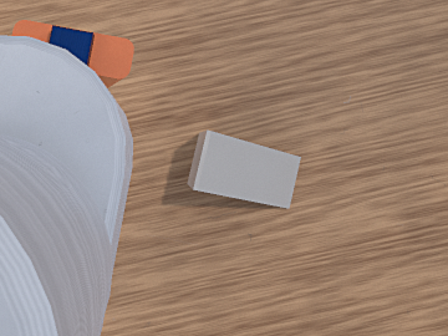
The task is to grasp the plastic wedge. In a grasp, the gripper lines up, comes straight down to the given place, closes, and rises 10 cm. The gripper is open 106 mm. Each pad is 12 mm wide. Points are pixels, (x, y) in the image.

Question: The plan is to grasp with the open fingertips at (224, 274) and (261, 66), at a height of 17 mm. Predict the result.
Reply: It's held firmly, and lifts cleanly.
